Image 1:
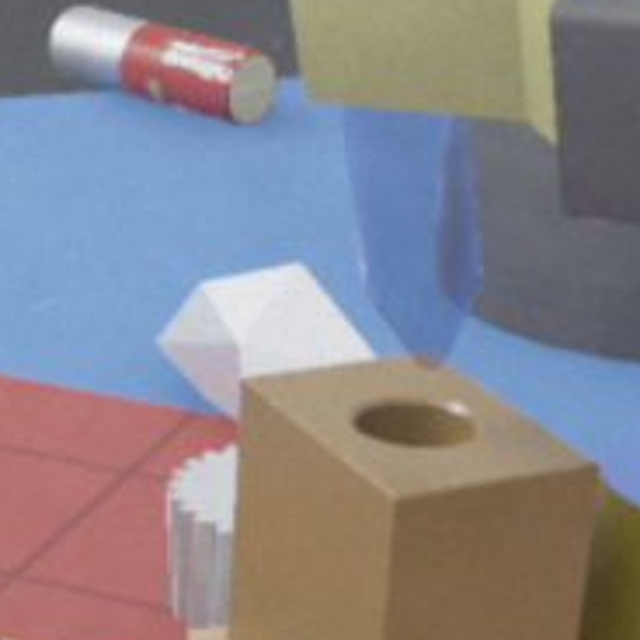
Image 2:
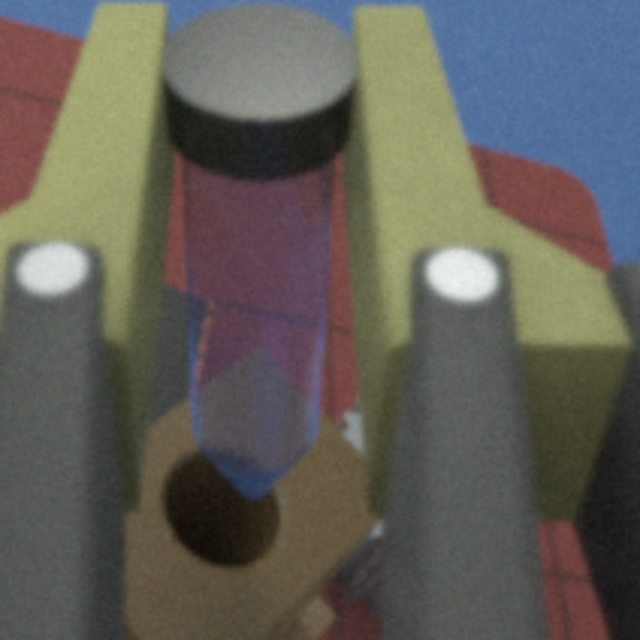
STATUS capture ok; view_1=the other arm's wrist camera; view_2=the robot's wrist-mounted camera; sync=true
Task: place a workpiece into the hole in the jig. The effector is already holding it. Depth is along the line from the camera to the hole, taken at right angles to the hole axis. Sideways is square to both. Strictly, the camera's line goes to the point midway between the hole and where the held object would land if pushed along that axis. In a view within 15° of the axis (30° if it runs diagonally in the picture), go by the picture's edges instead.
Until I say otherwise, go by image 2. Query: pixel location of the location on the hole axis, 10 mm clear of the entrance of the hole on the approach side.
[248, 470]
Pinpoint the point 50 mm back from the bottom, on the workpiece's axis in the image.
[257, 206]
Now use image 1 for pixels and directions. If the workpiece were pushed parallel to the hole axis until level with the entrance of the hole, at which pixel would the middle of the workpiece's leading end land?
[426, 419]
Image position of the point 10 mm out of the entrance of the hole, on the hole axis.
[422, 352]
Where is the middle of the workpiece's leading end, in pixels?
[431, 361]
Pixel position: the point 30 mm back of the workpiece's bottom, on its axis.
[409, 173]
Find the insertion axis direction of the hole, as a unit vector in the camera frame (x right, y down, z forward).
[0.00, 0.89, 0.46]
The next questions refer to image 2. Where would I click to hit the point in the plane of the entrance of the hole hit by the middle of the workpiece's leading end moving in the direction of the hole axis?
[234, 514]
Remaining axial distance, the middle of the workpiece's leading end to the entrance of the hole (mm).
8 mm
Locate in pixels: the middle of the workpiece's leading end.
[254, 485]
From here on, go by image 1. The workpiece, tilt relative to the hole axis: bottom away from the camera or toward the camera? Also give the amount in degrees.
away, 17°
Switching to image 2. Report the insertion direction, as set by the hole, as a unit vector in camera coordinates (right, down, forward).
[-0.32, 0.69, 0.65]
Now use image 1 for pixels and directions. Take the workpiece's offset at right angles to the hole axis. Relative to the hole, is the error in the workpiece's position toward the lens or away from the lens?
Away from the lens
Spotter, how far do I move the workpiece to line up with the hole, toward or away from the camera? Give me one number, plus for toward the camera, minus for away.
+1 mm
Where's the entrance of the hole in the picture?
[416, 421]
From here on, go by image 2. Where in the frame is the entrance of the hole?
[224, 505]
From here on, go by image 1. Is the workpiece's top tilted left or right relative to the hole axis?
left
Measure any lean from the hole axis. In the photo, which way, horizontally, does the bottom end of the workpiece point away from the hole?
Right
